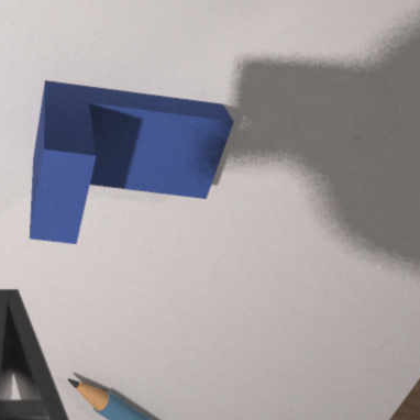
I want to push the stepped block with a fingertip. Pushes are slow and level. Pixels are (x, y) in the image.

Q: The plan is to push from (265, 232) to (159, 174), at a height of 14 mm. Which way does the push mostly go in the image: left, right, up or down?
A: left

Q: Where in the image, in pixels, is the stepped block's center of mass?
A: (104, 150)

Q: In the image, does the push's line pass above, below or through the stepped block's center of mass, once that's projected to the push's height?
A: Through it

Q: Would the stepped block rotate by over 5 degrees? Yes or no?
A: No
